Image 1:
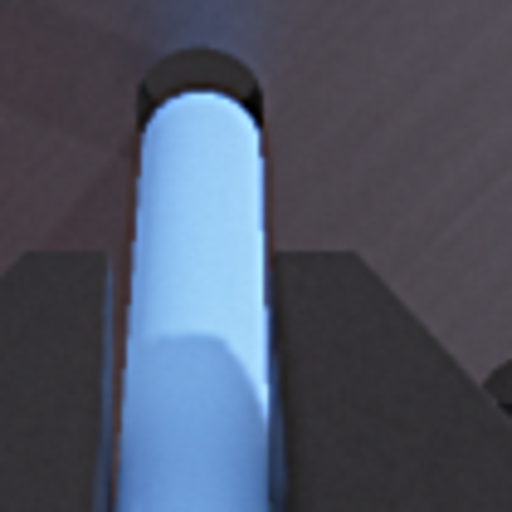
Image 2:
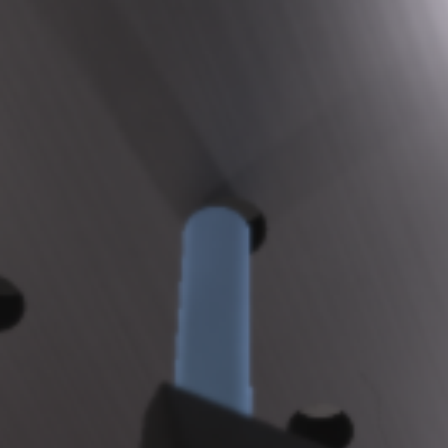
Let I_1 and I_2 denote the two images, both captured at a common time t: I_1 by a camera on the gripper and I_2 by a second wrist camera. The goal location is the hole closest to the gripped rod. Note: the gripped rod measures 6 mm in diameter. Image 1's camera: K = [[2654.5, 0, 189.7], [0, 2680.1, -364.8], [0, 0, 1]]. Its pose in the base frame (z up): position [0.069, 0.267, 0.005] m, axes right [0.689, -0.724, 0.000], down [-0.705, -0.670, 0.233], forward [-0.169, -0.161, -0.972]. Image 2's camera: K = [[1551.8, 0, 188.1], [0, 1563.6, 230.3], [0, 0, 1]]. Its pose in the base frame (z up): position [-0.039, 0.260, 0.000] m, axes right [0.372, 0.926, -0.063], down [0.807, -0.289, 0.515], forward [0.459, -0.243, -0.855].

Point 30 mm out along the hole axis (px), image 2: (215, 431)
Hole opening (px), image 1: (199, 108)
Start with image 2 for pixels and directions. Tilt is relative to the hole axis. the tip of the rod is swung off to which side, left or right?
left
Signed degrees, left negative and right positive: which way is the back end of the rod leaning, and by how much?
+2°
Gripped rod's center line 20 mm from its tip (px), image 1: (197, 328)
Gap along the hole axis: 2 mm
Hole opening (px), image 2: (230, 228)
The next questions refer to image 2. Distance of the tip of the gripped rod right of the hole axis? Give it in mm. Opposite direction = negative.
-1
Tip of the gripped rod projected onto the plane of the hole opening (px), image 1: (200, 132)
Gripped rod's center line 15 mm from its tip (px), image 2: (213, 328)
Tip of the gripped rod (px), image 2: (216, 235)
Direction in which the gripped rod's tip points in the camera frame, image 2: [0.03, -0.52, 0.86]
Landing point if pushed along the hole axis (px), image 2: (217, 223)
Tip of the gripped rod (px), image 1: (201, 148)
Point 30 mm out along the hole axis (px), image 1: (202, 406)
